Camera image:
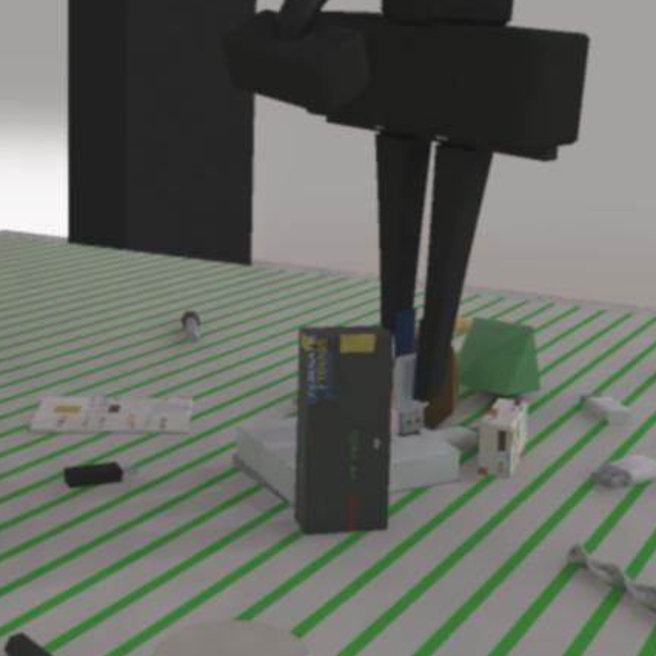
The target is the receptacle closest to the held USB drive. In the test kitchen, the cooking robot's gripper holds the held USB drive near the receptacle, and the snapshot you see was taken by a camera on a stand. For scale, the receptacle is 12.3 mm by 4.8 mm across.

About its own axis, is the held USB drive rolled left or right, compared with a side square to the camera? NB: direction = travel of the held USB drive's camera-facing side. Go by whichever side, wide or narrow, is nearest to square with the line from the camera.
Right

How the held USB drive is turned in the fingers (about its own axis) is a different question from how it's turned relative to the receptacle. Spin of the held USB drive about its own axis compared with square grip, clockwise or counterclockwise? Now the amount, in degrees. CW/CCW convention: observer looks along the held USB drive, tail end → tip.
Unclear from this view: somewhere between 28.0° clockwise and 2.0° counterclockwise. I'd look again from closer, or from another side.

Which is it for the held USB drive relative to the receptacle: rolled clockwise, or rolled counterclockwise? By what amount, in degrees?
Can't tell exactly from this view: somewhere between 16.0° clockwise and 13.0° counterclockwise. I'd look again from closer, or from another side.

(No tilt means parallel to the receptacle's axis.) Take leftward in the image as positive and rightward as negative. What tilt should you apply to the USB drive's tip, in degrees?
5.6°

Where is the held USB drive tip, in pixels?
[410, 430]

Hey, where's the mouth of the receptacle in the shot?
[409, 433]

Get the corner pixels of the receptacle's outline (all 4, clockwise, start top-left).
[395, 433], [416, 430], [422, 434], [401, 437]

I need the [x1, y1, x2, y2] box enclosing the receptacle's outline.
[395, 430, 422, 437]

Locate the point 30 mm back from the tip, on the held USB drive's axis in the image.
[410, 372]

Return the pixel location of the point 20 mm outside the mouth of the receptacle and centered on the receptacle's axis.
[412, 394]

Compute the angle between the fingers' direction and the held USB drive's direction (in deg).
6.0°

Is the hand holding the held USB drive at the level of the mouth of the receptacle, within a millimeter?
Yes

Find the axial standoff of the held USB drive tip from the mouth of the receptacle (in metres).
0.0008 m

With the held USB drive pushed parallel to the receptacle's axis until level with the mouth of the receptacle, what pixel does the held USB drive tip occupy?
[410, 432]
